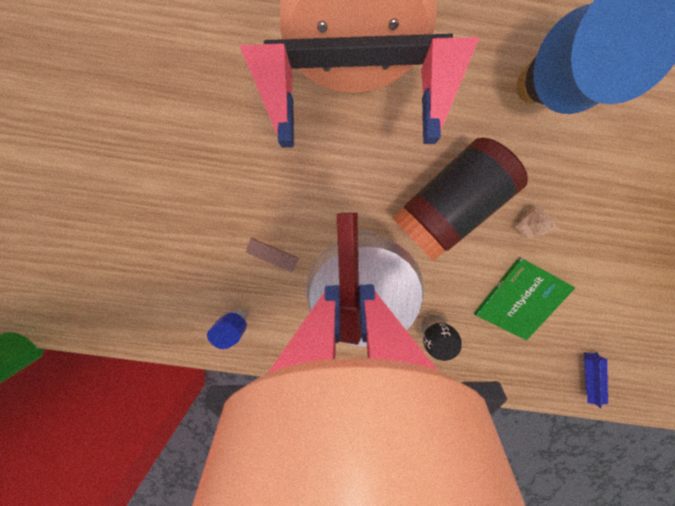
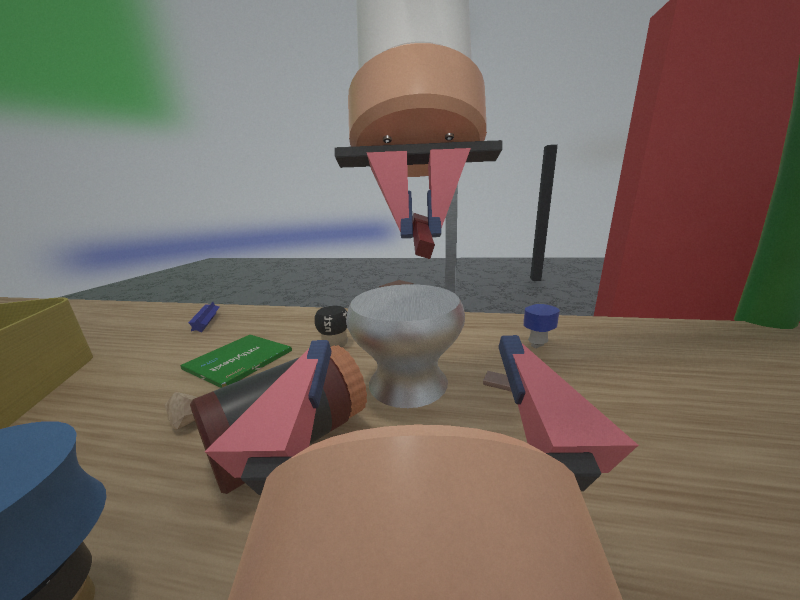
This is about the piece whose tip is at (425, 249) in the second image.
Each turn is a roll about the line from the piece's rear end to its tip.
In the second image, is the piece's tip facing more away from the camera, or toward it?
Toward

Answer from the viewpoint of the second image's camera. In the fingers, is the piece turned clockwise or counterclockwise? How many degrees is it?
19 degrees clockwise

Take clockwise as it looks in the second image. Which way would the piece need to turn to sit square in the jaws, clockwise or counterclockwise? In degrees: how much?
19 degrees counterclockwise
